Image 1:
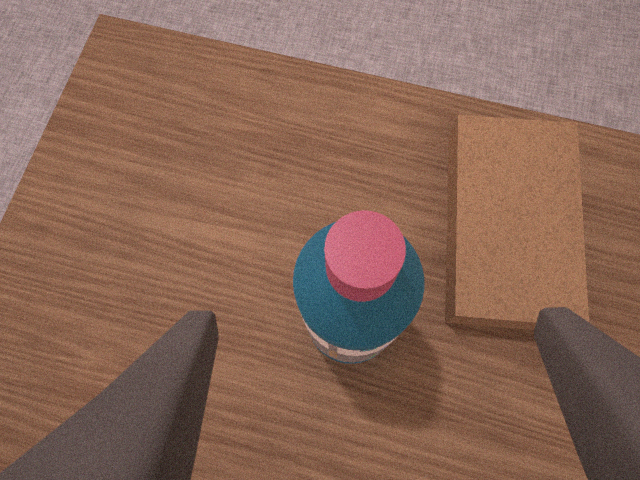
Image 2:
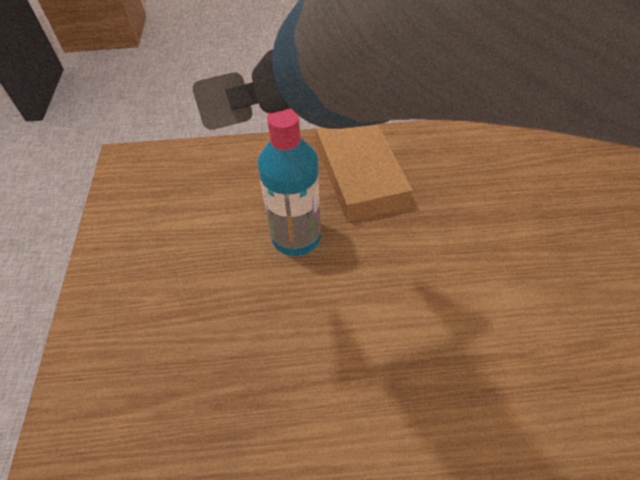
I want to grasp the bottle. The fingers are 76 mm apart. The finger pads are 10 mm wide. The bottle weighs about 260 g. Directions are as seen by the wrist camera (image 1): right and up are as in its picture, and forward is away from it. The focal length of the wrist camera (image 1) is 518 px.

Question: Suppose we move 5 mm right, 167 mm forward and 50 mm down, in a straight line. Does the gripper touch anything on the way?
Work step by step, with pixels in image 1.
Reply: Path of the gripper's tip: (375, 322) to (351, 364)
Height above the table: 219 mm to 45 mm
Nothing is in the way.
Answer: No.

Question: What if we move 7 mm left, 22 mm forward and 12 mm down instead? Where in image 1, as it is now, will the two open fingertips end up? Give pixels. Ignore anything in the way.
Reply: (209, 354) and (479, 352)

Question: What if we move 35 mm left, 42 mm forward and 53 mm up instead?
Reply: (133, 137) and (370, 133)

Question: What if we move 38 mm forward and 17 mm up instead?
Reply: (241, 251) and (485, 248)

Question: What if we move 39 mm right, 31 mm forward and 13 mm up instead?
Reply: (369, 264) and (626, 261)

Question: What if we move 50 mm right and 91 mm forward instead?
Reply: (381, 288) and (565, 286)

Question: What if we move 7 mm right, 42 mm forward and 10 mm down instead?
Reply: (265, 334) and (503, 332)
